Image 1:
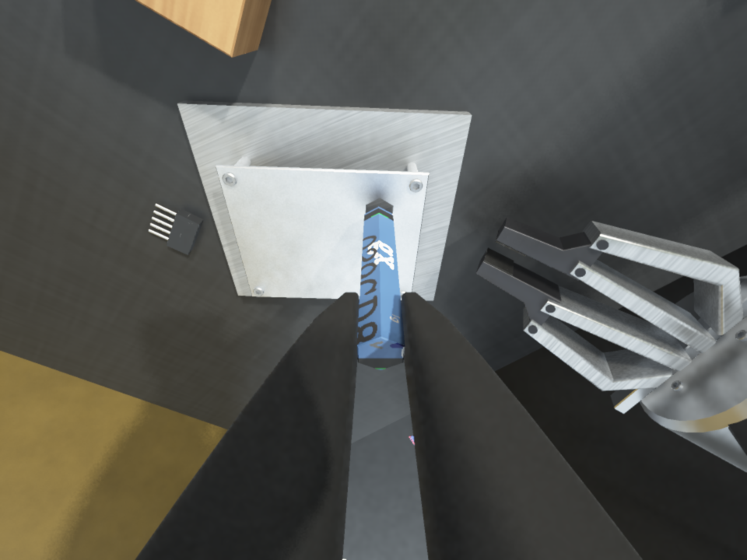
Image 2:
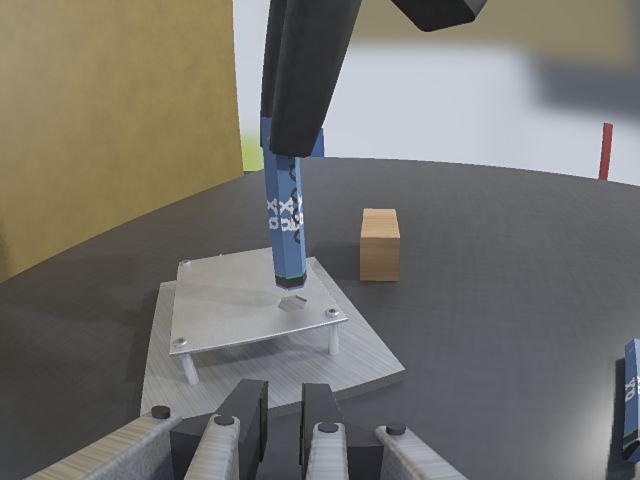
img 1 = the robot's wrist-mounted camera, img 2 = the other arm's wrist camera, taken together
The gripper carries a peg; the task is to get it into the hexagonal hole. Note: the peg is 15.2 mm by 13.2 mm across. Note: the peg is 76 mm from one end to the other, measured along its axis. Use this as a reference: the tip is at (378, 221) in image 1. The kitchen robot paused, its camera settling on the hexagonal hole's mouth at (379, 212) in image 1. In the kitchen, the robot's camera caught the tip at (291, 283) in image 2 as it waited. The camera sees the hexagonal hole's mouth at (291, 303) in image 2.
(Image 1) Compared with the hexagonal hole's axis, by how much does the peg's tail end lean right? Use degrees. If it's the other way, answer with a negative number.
0
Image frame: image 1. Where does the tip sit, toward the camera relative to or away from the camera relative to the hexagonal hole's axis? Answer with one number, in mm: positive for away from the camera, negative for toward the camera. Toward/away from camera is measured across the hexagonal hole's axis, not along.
-1.2
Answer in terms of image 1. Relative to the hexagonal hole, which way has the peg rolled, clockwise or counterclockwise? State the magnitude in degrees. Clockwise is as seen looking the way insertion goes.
Counterclockwise, 2°
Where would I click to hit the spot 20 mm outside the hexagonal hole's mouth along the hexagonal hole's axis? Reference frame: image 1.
(379, 234)
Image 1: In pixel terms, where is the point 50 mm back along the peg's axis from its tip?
(379, 293)
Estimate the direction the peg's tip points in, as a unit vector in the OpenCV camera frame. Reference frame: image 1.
[0.00, -0.63, 0.77]
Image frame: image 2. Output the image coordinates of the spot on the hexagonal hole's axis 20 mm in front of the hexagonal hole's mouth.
(287, 266)
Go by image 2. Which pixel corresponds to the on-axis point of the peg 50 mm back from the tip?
(282, 177)
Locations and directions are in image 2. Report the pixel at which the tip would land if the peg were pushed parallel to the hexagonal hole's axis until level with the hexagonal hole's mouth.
(293, 302)
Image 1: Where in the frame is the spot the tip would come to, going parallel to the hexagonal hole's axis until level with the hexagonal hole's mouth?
(378, 210)
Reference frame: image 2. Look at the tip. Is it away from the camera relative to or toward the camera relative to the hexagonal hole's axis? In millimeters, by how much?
Away, 0.7 mm
